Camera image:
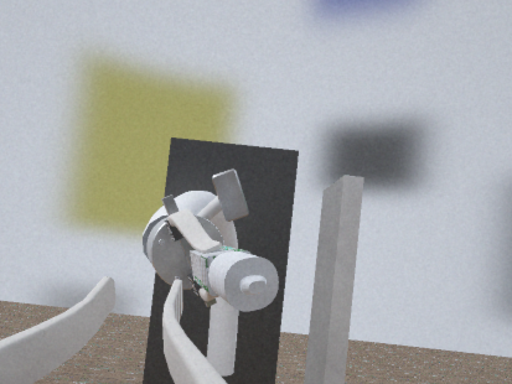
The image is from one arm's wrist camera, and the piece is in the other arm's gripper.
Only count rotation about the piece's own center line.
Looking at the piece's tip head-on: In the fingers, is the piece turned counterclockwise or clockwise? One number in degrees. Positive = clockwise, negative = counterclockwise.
15
